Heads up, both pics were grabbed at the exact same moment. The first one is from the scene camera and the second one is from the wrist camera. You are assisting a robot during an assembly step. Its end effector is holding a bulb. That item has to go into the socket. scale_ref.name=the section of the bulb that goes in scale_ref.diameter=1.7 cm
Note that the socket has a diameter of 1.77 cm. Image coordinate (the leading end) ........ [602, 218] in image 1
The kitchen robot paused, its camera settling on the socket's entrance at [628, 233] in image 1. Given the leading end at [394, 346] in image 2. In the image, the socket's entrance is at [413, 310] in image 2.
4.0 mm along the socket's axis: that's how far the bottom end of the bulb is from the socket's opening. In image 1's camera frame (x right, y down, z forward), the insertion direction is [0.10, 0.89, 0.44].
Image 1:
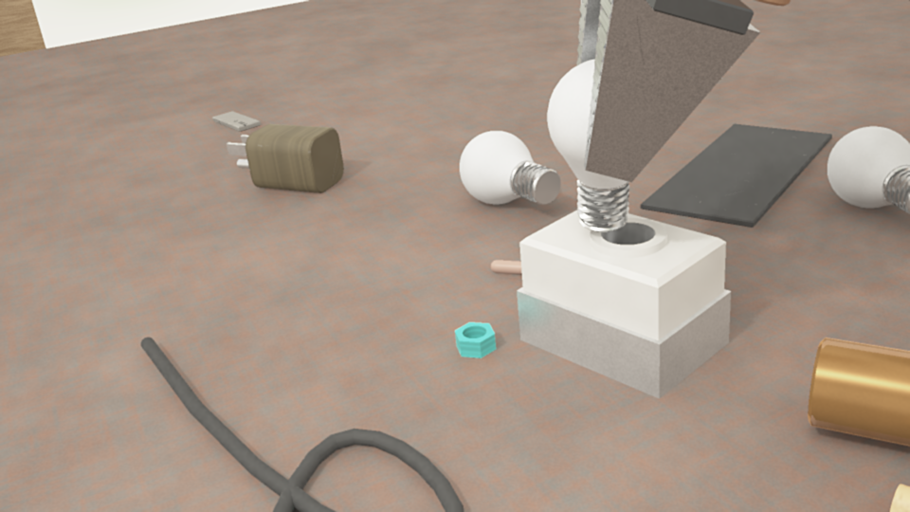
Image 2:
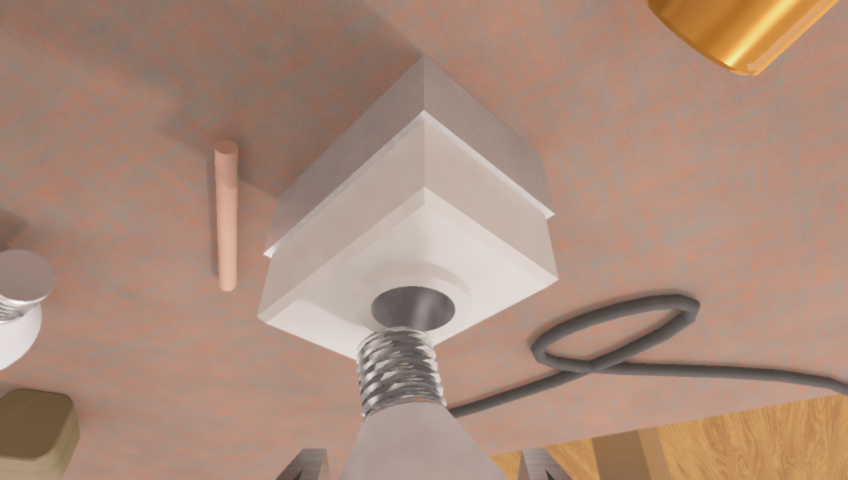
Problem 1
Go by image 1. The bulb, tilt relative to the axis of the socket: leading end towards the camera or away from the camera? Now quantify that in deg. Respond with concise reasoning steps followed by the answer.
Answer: If it were straight, the bulb would be seen about 66° from end-on
It's seen about 56° from end-on
Its back end leans 66 - 56 = 10° towards the camera, so its leading end points away from the camera
Final answer: away, 10 deg
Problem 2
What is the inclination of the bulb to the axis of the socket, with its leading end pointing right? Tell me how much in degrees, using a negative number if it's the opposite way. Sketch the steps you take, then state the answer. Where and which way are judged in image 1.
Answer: Leading end at [602, 218]
10 mm back along its center line: [603, 193]
If it were straight, that would be at [601, 191]
The difference has a component of 1.3 px right
At about 3.11 px/mm, that's 1.3 / 3.11 = 0.4 mm
Its back end leans asin(0.4 / 10) = 2° that way, so its leading end points left
Final answer: -2
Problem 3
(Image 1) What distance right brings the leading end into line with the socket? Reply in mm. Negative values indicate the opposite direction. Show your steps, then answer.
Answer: Leading end at [602, 218], socket at [628, 233]
Gap along the axis ≈ 4.0 mm
Pushed straight in, it lands at [603, 229]
Its miss has a component of 24.9 px left
Scale that way ≈ 3.07 px/mm
Offset = 24.9 / 3.07 = 8.1 mm
Final answer: +8.1
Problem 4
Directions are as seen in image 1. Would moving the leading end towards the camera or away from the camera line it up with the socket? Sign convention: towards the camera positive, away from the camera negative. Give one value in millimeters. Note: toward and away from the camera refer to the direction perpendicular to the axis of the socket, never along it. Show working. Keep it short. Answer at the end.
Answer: Image 1: leading end at [602, 218], socket at [628, 233]
Image 2: leading end at [394, 346], socket at [413, 310]
Let g be the gap along the axis, d the offset away from image 1's camera, and s the offset to the right in image 1
s ≈ -8.1 mm
In image 1 it looks 5.0 mm out along the axis: 0.9 g + 0.43 d + 0.01 s = 5.0
In image 2 it looks -3.9 mm across the axis (right is positive): -1.0 d + 0.08 s = -3.9
Solving: g = 4.1 mm, d = 3.3 mm
Final answer: +3.3
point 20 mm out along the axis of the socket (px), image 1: [627, 176]
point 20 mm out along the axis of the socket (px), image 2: [411, 403]
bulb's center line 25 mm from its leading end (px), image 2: [412, 464]
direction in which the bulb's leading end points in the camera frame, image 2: [-0.17, -0.73, 0.66]
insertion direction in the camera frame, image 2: [0.00, -0.76, 0.65]
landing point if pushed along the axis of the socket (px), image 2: [395, 330]
